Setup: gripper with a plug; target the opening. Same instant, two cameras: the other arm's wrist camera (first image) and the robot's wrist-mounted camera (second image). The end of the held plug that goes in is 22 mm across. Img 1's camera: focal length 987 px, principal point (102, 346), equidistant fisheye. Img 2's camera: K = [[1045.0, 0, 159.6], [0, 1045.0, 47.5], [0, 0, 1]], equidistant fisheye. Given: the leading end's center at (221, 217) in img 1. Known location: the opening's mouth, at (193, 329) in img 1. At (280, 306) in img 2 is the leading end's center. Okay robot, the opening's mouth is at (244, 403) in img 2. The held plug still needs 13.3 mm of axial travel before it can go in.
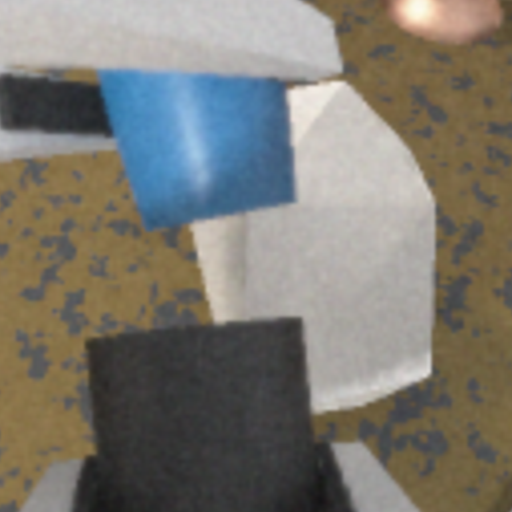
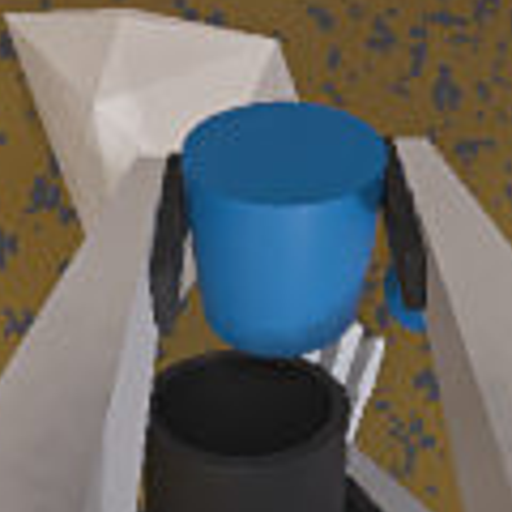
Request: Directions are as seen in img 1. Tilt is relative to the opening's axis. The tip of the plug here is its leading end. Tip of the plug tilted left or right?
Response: Right
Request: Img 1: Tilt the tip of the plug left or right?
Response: Left
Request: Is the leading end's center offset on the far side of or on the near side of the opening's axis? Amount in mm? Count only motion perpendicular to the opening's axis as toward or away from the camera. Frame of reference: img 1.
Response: Near side, 0.9 mm
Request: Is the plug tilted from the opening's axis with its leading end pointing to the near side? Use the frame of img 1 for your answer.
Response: No
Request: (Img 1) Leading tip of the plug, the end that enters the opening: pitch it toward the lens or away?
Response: Toward the lens
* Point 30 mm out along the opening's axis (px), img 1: (168, 92)
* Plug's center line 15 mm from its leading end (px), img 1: (197, 97)
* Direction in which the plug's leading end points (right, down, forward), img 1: [0.20, 0.97, 0.11]
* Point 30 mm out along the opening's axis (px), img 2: (242, 190)
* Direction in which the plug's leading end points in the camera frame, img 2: [0.04, 0.91, 0.42]
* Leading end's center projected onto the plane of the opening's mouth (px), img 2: (279, 393)
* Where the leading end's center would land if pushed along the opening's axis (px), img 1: (233, 324)
